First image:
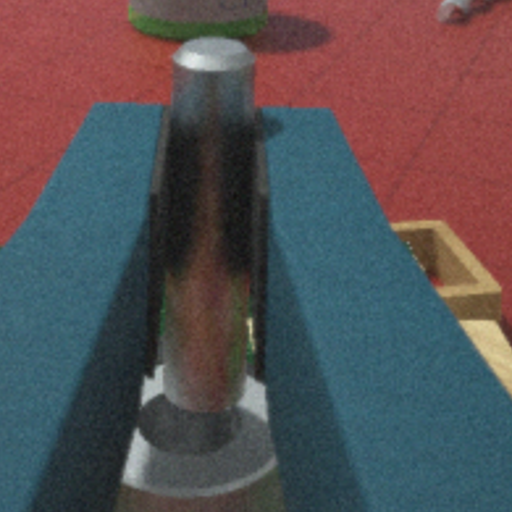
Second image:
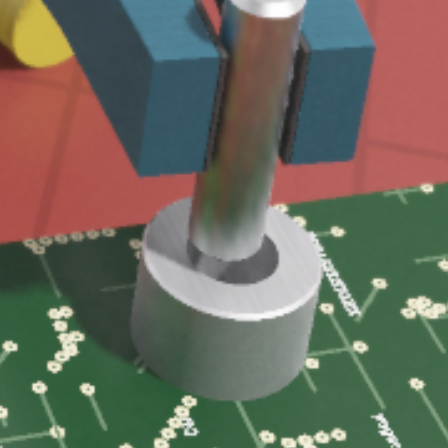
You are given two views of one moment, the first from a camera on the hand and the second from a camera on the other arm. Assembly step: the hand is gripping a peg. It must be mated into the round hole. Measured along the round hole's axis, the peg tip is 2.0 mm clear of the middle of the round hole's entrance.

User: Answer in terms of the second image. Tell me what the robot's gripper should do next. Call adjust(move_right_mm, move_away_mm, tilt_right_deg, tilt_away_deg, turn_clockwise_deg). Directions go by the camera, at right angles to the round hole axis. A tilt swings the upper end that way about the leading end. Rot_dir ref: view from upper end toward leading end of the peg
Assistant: adjust(1.1, 0.9, 0, 0, 0)
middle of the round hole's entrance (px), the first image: (188,420)
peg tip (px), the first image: (204,396)
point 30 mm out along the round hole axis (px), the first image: (198,95)
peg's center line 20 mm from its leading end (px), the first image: (210,181)
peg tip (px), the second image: (223,241)
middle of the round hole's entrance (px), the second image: (232,251)
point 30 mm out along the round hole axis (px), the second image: (272,18)
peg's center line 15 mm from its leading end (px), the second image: (243,127)
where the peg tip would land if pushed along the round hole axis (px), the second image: (221,255)
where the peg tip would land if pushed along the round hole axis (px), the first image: (203,417)
